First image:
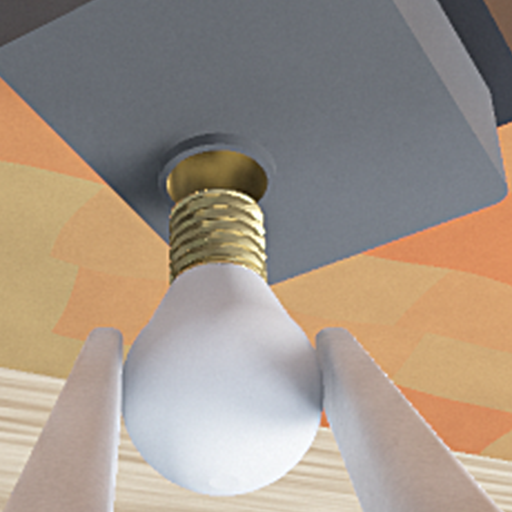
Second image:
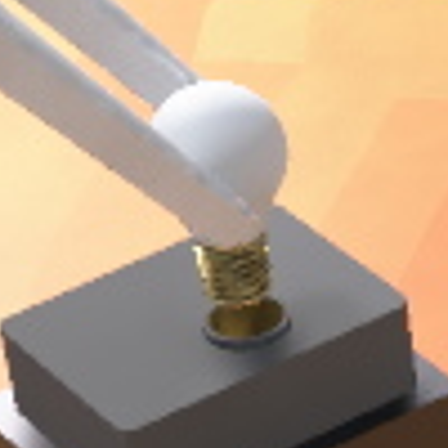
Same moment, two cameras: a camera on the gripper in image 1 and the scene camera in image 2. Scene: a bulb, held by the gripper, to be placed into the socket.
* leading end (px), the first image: x=215, y=217
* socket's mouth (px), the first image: x=217, y=184
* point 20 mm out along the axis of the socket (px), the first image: x=221, y=292
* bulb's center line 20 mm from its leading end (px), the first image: x=219, y=329
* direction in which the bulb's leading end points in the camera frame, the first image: [0.00, -0.84, 0.55]
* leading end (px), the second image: x=238, y=289
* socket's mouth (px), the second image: x=246, y=316
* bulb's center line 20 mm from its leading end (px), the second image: x=224, y=201
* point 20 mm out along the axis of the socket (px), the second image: x=232, y=229
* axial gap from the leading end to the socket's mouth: 7 mm
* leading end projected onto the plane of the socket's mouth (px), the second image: x=243, y=318
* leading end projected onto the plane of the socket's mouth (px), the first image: x=214, y=182
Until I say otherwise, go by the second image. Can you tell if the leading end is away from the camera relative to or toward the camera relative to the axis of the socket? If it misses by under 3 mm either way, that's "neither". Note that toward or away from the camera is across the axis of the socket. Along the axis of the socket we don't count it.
neither
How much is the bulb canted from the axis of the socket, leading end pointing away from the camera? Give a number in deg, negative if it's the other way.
-0.1
